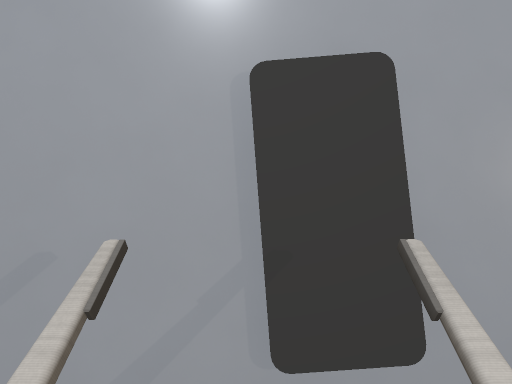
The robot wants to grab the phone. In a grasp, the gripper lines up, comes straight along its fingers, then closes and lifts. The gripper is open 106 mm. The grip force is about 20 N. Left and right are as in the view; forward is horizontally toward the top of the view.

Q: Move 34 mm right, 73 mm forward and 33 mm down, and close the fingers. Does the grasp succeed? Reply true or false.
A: false

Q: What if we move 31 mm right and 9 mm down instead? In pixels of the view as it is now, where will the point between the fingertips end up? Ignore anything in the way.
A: (334, 241)

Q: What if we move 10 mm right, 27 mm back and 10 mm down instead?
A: (286, 306)

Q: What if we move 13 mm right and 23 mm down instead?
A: (288, 238)

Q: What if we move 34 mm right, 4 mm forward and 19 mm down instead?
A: (337, 230)

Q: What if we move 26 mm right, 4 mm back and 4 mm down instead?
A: (325, 252)
